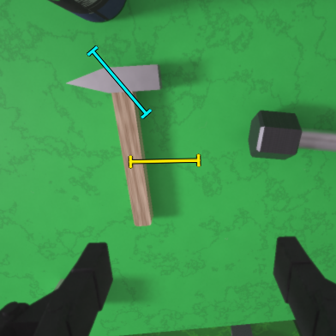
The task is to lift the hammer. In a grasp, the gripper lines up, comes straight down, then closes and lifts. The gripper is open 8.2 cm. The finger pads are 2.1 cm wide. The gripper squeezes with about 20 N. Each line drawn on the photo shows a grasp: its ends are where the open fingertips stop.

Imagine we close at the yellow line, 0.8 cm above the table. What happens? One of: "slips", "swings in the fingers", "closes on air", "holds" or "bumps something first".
bumps something first
